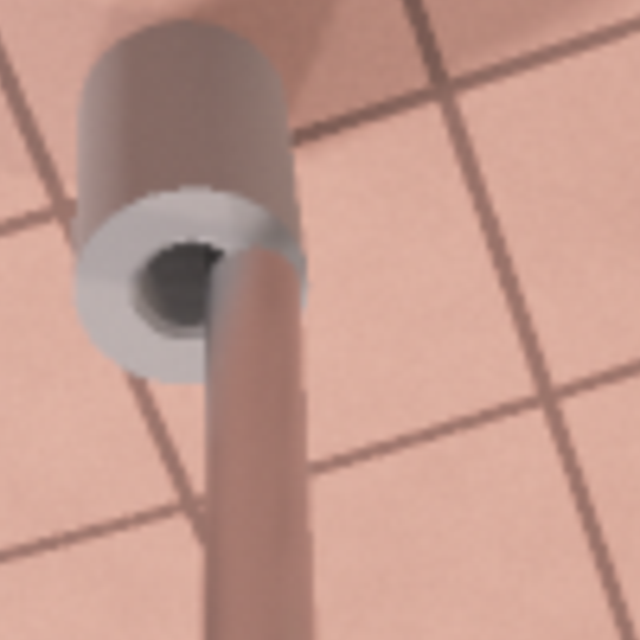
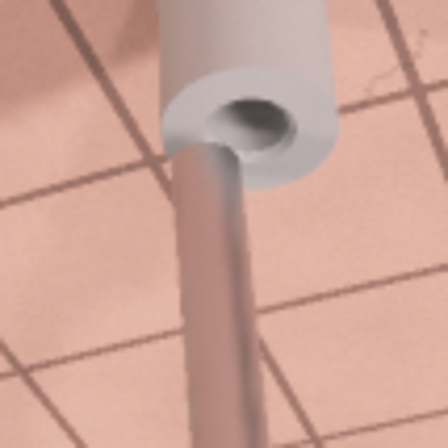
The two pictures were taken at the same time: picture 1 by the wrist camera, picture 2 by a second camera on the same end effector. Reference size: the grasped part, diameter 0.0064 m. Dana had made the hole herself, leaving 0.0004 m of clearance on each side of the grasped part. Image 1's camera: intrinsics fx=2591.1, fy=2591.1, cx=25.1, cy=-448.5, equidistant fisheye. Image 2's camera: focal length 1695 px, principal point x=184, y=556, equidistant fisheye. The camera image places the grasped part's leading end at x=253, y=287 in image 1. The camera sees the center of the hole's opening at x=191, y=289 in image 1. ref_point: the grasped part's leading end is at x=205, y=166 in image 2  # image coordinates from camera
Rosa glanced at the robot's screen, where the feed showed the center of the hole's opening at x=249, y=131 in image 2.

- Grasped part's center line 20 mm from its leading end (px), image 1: x=256, y=459
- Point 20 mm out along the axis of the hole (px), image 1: x=199, y=459
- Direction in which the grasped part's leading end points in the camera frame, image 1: [0.07, -0.28, 0.96]
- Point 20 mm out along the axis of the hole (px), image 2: x=260, y=303
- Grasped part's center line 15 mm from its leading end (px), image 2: x=217, y=295
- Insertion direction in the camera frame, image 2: [-0.02, -0.87, 0.49]
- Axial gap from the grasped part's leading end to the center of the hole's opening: 3 mm
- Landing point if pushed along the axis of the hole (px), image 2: x=204, y=145
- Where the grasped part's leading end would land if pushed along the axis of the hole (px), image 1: x=251, y=267
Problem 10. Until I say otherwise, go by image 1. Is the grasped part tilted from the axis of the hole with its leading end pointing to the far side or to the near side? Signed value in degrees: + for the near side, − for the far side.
0
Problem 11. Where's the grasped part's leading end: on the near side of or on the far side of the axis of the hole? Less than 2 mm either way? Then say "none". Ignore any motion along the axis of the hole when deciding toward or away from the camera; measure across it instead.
none
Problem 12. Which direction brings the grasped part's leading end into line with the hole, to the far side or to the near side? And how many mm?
1 mm to the far side
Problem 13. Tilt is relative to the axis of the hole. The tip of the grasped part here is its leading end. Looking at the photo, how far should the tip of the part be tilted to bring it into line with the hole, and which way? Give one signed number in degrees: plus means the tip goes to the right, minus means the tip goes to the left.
-2°
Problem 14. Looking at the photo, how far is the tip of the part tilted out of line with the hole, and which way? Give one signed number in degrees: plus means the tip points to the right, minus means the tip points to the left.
2°
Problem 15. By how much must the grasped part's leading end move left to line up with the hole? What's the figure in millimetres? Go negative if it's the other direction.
4
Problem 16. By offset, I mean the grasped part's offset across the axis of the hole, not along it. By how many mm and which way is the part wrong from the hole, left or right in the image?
4 mm right
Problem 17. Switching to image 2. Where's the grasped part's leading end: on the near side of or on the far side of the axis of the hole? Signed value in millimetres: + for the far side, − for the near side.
2
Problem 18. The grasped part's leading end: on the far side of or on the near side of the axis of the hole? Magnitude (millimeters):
2 mm to the far side
